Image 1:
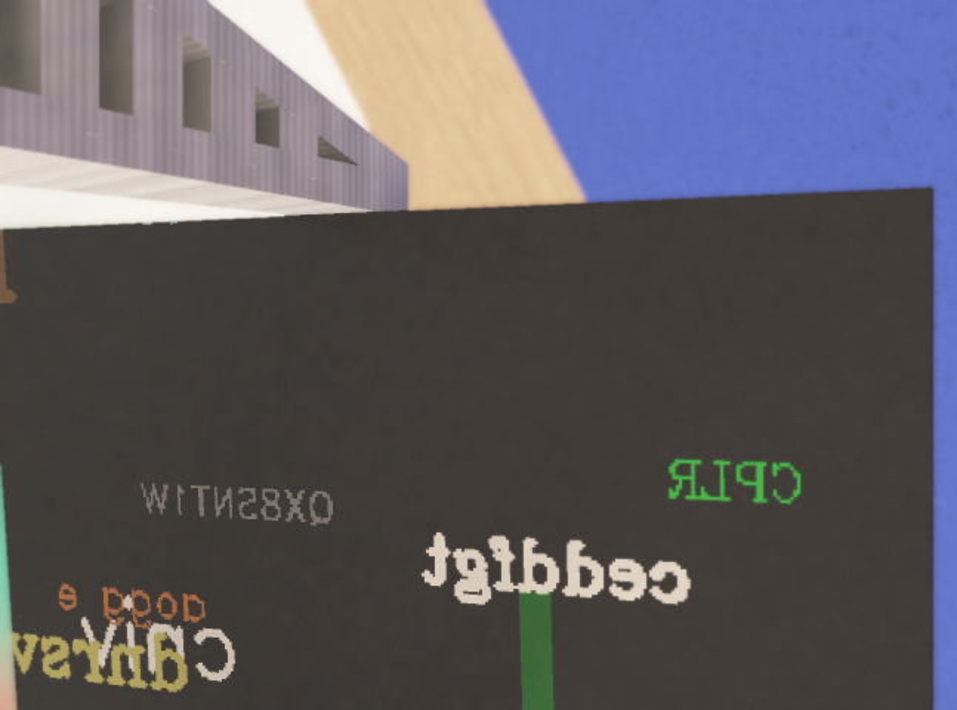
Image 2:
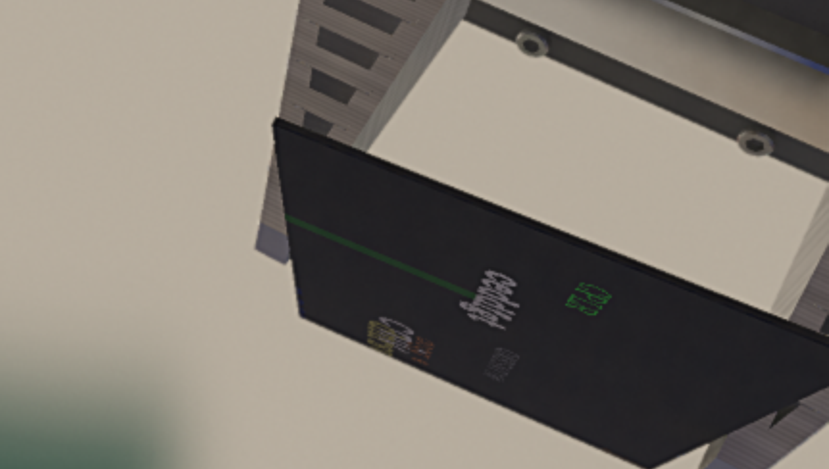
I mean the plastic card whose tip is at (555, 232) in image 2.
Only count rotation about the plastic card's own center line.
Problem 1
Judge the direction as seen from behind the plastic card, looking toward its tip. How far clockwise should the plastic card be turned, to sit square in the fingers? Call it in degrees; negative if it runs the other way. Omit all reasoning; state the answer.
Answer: -4
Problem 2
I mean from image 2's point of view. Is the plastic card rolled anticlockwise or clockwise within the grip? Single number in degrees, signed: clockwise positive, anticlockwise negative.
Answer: -4
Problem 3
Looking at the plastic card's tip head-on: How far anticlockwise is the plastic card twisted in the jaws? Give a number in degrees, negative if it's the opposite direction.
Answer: +4
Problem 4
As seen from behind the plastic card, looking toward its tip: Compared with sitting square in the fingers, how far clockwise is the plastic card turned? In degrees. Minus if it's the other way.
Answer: +4
